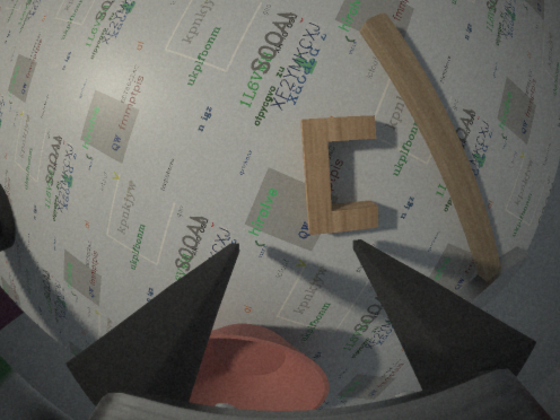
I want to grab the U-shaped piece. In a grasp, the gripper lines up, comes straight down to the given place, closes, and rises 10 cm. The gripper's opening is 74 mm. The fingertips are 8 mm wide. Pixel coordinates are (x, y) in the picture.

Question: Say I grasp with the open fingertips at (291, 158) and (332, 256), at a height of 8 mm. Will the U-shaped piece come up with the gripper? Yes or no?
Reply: No
